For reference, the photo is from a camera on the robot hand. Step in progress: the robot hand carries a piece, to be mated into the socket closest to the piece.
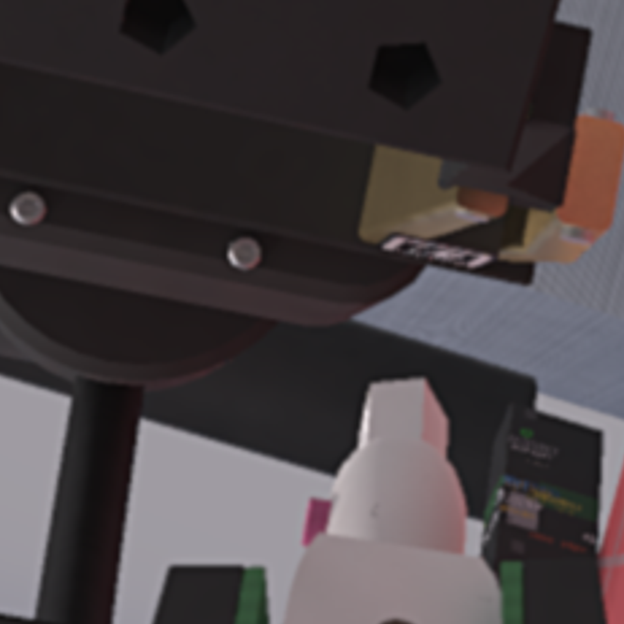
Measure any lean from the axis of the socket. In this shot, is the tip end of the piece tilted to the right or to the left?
It's tilted to the right.
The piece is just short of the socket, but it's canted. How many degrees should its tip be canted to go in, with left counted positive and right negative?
+3°
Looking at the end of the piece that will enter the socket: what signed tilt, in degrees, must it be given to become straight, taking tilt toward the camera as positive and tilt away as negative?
-3°
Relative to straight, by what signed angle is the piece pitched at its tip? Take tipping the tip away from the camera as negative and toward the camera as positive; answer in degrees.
+3°
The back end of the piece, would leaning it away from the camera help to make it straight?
No
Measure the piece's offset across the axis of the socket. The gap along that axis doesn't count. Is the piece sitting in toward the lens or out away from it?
out
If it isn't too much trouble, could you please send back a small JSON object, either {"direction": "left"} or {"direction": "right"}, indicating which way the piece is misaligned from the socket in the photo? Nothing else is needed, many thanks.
{"direction": "left"}
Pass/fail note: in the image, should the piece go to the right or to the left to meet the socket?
To the right
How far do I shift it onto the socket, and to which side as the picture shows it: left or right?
1.7 mm to the right
